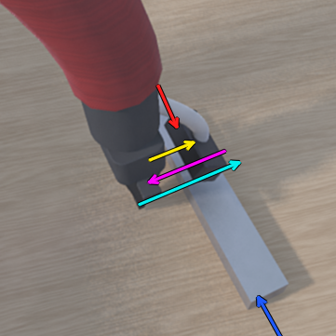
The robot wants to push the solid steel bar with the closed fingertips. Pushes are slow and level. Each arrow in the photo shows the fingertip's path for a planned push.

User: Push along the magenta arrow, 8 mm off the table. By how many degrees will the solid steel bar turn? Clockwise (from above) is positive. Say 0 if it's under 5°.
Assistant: -33
